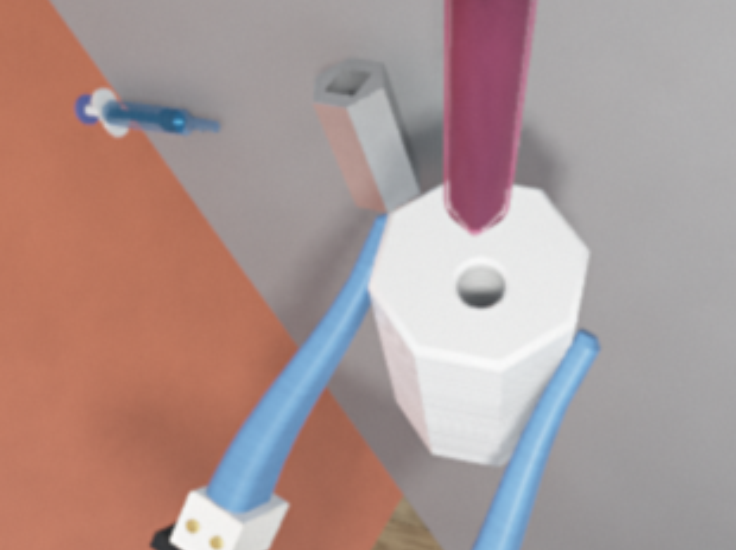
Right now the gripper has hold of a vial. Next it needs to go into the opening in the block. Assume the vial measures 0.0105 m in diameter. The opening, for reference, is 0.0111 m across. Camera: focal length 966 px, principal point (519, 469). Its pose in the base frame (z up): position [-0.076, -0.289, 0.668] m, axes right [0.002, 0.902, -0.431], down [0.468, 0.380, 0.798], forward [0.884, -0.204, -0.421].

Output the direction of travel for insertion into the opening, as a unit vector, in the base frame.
[0.98, -0.10, -0.14]
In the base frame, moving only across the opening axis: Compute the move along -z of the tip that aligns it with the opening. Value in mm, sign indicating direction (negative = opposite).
16
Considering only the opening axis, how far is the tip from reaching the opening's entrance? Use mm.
51 mm
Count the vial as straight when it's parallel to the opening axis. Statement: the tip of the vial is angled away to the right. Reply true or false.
false
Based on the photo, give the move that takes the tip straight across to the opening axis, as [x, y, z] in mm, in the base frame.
[-3.1, -7.4, -16.1]
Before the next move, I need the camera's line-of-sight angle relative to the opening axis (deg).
29°
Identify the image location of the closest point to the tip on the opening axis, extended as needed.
(477, 137)
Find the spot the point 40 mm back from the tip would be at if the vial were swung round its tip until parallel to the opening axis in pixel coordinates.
(469, 55)
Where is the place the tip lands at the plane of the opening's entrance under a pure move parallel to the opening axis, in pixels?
(478, 358)
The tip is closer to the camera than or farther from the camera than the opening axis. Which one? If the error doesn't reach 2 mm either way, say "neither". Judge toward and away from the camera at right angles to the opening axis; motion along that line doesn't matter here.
closer
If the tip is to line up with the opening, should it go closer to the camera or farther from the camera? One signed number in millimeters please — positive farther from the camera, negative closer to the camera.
18
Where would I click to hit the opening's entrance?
(480, 283)
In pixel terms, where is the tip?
(474, 229)
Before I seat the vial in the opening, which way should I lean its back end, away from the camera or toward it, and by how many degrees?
Away from the camera, by 3 degrees.
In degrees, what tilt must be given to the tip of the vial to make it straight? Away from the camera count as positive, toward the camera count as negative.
-3°
